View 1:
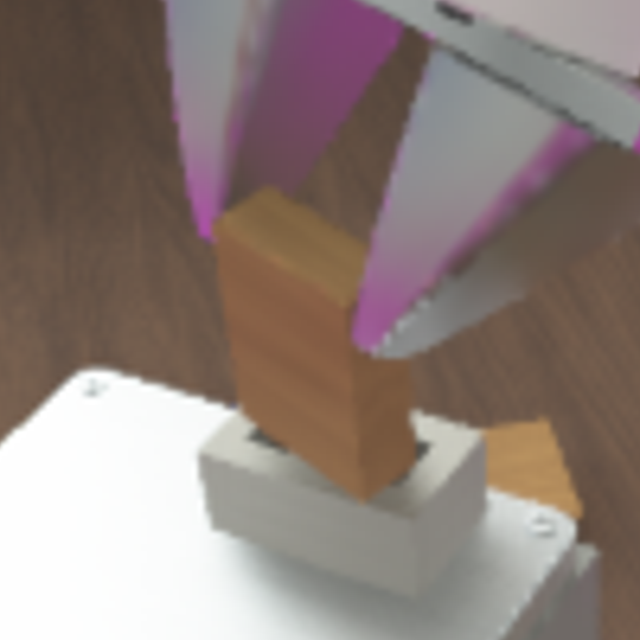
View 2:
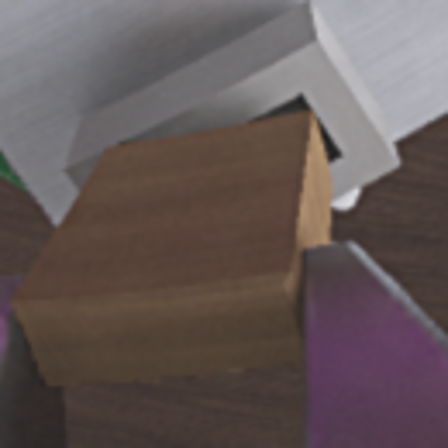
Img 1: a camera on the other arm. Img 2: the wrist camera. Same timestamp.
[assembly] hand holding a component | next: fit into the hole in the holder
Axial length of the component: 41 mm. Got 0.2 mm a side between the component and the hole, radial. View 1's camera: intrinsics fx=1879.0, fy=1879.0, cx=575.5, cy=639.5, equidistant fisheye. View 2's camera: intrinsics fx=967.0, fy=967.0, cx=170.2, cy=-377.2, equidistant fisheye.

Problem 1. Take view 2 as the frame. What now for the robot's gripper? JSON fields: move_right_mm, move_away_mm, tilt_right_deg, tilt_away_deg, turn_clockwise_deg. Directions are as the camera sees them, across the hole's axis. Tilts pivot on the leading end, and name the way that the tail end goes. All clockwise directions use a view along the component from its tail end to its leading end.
{"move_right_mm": 1.5, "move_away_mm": 2.4, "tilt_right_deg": 7, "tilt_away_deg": 2, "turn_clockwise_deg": -16}
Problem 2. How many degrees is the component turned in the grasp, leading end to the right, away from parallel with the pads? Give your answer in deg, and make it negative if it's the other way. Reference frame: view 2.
0
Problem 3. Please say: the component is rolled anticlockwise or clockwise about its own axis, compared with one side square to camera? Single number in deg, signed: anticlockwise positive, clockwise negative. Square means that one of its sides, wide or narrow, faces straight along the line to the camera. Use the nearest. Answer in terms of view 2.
30
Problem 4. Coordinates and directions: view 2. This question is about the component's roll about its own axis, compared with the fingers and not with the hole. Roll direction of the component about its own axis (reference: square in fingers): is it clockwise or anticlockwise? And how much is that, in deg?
Anticlockwise, 1°
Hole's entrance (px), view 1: (338, 441)
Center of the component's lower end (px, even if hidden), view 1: (327, 442)
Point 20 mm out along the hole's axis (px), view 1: (326, 338)
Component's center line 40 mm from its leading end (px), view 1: (305, 246)
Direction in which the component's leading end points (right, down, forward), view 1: [-0.02, 0.61, 0.79]
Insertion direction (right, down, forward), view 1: [0.01, 0.70, 0.71]
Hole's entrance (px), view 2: (231, 172)
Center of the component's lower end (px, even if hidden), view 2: (220, 164)
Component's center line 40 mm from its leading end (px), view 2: (161, 334)
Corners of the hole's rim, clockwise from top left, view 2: (119, 184), (301, 93), (344, 156), (164, 243)
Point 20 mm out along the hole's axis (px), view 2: (228, 252)
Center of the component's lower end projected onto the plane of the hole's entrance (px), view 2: (220, 157)
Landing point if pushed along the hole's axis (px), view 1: (328, 451)
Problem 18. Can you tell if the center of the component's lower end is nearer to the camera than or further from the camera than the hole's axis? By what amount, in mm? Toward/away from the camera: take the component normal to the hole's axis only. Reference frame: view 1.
Nearer, 2.3 mm
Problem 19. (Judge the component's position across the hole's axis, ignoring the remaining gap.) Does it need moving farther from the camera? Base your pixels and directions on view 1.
Yes.
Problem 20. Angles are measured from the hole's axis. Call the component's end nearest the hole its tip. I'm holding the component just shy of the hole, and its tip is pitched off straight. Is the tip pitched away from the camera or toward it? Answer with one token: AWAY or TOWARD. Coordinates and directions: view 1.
AWAY
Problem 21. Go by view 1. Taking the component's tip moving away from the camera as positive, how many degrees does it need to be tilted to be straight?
-7°
